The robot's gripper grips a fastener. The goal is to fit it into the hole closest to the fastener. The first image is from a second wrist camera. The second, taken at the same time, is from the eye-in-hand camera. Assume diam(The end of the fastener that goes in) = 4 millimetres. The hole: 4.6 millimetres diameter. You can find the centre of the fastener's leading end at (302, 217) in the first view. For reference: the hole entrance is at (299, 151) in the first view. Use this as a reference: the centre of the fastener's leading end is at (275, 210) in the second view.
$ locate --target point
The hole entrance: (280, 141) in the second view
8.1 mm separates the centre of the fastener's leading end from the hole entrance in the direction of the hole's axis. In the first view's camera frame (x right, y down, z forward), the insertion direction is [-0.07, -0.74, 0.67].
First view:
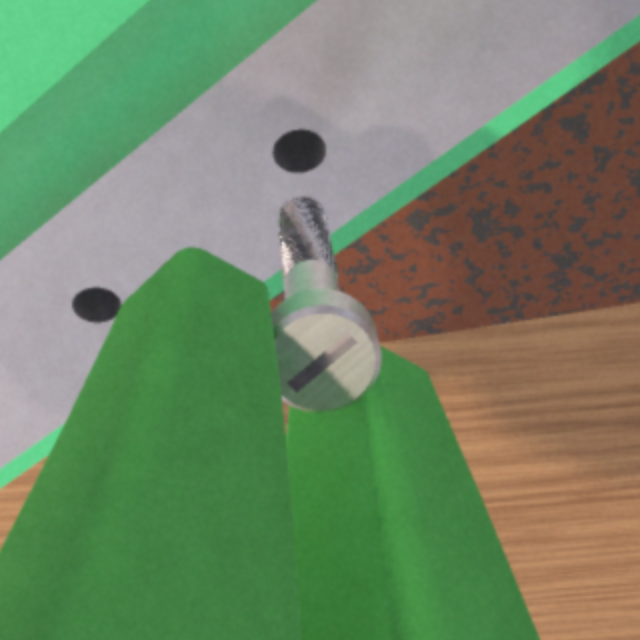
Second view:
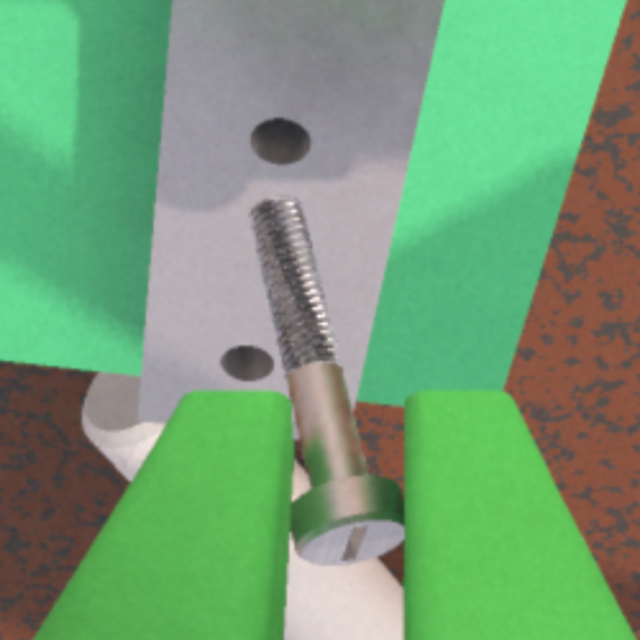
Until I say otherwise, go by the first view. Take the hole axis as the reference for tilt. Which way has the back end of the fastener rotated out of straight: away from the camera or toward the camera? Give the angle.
Toward the camera, 20°

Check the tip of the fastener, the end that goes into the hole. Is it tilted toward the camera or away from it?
Away from it

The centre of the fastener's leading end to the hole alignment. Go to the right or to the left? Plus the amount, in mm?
0 mm

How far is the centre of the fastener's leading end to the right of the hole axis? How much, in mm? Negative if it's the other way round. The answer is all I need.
0

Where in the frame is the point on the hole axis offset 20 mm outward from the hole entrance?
(320, 317)

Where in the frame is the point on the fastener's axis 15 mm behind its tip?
(312, 292)

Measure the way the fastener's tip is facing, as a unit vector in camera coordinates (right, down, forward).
[-0.03, -0.47, 0.88]

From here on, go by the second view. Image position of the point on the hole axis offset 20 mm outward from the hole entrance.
(263, 336)

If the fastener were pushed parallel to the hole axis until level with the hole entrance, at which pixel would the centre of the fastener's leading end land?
(281, 136)

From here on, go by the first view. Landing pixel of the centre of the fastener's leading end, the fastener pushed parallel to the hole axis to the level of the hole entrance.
(294, 155)

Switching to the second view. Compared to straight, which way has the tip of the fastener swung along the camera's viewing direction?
Toward the camera

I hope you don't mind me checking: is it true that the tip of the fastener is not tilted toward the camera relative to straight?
No
